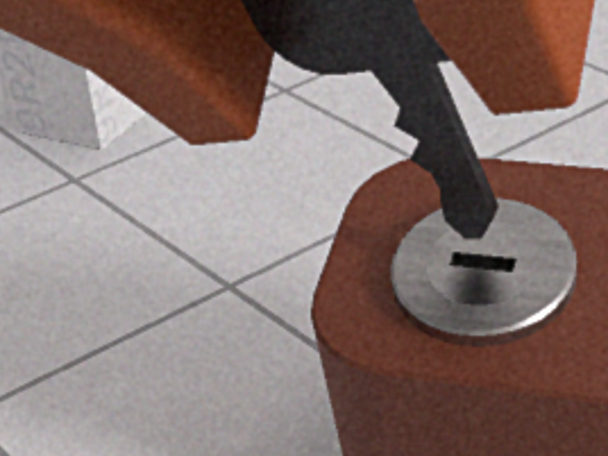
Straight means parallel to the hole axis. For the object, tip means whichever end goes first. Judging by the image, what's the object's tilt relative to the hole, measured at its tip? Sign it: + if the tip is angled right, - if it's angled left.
15°

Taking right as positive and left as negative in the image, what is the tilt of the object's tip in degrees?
15°

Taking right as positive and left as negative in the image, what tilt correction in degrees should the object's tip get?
-15°

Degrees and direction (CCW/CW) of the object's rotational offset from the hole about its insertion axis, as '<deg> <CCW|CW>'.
5 CW

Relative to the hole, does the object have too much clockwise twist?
Yes.

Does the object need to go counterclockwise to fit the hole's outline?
Yes

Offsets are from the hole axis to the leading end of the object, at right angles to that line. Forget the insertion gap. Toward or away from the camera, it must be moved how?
Toward the camera

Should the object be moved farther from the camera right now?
No

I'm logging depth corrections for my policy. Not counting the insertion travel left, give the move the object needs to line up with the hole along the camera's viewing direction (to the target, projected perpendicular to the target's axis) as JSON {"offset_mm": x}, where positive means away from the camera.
{"offset_mm": -1.4}

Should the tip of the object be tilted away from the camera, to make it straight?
Yes

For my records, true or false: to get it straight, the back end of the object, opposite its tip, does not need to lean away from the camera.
True
